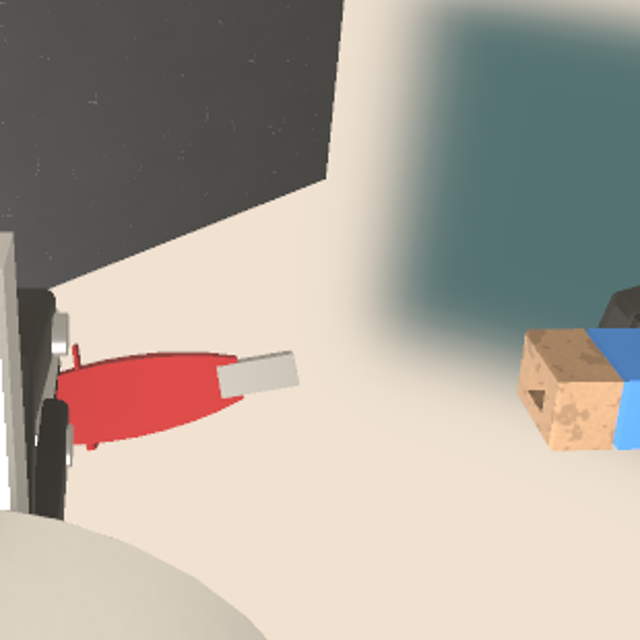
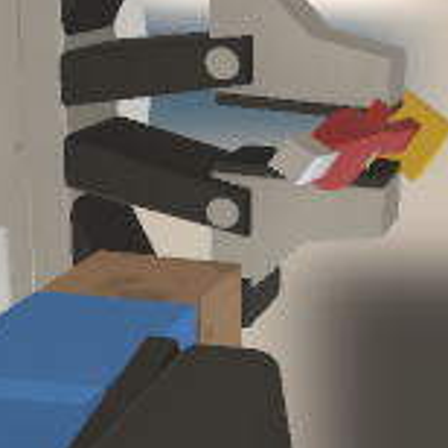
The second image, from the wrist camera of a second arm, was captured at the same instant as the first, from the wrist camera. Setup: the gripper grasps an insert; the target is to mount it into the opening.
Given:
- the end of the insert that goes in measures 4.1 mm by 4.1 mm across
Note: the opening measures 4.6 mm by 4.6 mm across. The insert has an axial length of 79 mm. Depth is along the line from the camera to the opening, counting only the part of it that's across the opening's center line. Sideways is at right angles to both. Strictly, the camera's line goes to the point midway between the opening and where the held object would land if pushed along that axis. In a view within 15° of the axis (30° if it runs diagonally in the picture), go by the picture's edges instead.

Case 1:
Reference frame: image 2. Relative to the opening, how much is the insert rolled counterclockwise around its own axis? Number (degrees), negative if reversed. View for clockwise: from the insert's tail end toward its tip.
31
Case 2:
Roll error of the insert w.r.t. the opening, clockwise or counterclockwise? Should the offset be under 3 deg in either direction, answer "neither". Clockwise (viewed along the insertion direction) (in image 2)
Counterclockwise
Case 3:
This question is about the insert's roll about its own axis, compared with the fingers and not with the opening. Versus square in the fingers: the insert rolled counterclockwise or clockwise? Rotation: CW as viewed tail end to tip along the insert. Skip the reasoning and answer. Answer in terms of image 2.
Counterclockwise
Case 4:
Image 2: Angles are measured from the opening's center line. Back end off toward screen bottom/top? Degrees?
Toward screen bottom, 6°
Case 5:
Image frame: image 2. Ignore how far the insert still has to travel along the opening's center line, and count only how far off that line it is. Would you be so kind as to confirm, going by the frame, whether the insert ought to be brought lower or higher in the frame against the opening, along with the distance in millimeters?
Lower, 4.5 mm
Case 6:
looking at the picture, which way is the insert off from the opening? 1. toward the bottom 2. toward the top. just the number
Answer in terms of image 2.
2
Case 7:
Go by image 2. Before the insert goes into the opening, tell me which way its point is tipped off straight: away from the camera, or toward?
Toward
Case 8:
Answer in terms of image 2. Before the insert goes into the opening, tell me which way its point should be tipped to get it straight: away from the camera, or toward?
Away
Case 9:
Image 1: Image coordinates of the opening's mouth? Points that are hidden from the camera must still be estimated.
[536, 388]
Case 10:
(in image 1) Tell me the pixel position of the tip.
[295, 367]
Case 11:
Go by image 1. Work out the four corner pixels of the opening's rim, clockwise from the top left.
[531, 363], [545, 386], [541, 413], [527, 390]
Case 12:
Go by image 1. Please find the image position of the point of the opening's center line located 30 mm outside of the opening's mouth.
[327, 392]
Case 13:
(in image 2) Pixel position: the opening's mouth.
[173, 318]
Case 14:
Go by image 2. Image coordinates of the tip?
[292, 160]
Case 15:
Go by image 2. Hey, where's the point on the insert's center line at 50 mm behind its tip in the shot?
[382, 140]
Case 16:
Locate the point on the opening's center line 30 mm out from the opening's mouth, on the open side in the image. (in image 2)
[288, 216]
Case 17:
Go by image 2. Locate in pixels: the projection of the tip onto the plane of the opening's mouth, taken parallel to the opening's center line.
[158, 259]
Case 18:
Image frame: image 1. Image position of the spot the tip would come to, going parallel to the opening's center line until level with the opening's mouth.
[544, 363]
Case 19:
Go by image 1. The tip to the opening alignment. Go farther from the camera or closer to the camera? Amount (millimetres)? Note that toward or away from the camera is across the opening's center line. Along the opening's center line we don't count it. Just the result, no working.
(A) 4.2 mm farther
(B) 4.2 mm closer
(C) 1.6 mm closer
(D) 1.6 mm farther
A
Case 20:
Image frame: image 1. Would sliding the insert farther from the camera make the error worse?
No
